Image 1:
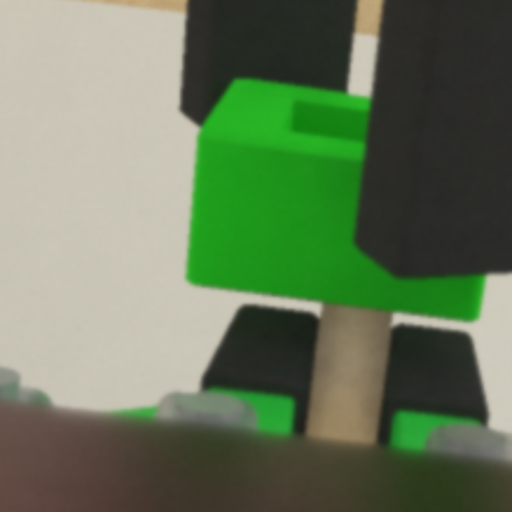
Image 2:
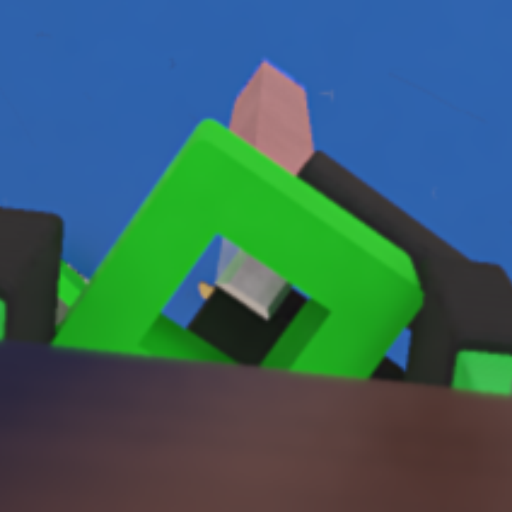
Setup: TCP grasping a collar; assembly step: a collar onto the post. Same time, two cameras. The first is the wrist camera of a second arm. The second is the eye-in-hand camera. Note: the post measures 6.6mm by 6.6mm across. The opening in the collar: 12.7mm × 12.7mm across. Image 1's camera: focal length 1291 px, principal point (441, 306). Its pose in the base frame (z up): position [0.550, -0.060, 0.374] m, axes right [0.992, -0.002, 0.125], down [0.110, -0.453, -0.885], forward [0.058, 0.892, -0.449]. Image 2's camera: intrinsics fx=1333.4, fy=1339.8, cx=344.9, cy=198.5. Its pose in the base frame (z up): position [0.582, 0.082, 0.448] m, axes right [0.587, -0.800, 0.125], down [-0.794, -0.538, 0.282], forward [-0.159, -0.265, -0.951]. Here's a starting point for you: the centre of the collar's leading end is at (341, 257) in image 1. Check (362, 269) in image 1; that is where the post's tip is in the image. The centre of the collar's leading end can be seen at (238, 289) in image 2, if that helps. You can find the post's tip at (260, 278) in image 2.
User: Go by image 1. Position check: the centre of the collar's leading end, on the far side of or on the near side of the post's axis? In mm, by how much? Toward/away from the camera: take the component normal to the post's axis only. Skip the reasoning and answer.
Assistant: Far side, 1.2 mm
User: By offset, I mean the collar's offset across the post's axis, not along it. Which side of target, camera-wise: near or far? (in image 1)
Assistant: Far.
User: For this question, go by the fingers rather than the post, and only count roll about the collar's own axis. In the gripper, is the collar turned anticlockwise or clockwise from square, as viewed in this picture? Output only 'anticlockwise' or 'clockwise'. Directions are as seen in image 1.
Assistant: clockwise
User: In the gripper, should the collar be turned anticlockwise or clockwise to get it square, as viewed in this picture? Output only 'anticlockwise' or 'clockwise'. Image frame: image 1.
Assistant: anticlockwise
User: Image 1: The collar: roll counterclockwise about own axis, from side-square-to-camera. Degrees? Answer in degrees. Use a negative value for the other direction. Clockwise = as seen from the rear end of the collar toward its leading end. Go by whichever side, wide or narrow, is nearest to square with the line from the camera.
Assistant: -1
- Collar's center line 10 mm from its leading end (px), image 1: (354, 155)
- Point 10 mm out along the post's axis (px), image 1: (376, 166)
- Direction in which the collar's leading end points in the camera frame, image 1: [-0.15, 0.93, 0.35]
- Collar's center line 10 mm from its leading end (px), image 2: (235, 319)
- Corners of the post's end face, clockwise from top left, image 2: (255, 246), (293, 272), (266, 309), (228, 283)
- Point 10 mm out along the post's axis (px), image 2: (259, 306)
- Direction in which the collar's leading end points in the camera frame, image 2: [-0.05, -0.20, 0.98]
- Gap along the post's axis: 0.5 mm
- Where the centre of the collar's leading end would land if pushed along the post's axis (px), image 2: (238, 288)
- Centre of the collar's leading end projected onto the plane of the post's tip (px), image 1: (340, 262)
